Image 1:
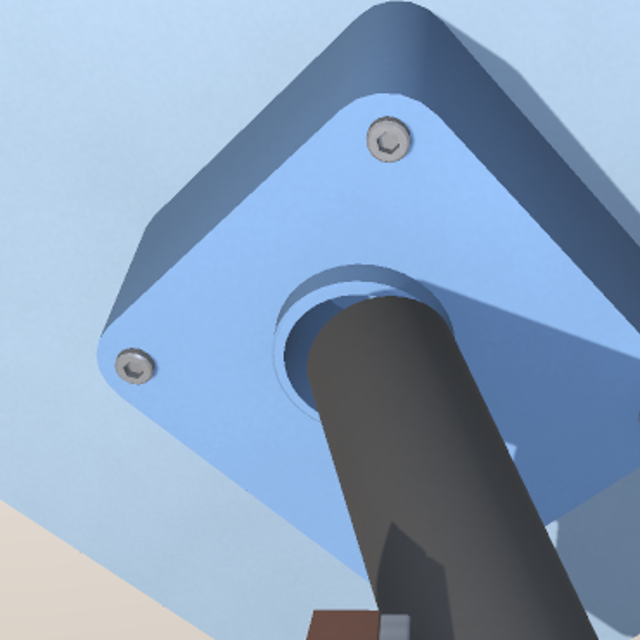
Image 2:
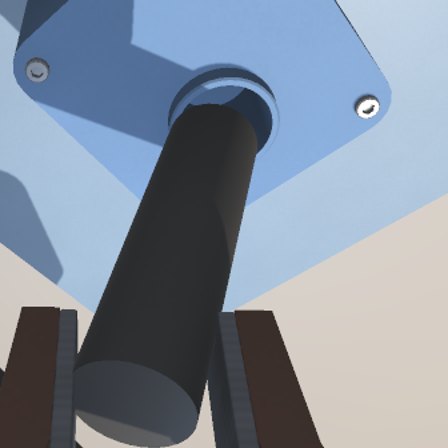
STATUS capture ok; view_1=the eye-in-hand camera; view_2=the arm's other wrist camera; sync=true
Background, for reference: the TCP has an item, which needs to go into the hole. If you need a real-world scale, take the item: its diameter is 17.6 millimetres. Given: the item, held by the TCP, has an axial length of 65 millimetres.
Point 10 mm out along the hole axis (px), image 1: [357, 414]
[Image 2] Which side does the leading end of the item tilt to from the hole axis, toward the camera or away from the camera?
Away
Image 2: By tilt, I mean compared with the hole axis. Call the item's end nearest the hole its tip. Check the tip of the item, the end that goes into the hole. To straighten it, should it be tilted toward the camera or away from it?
Toward the camera
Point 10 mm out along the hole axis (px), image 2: [231, 157]
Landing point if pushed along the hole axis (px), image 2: [210, 137]
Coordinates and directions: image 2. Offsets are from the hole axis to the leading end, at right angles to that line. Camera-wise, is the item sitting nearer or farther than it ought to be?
farther
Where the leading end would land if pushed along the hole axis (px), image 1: [383, 350]
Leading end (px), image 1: [382, 362]
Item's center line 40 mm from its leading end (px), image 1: [476, 603]
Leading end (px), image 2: [212, 144]
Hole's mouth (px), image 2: [224, 128]
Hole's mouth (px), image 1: [363, 363]
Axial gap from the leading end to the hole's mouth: 3 mm
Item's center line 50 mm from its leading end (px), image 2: [156, 323]
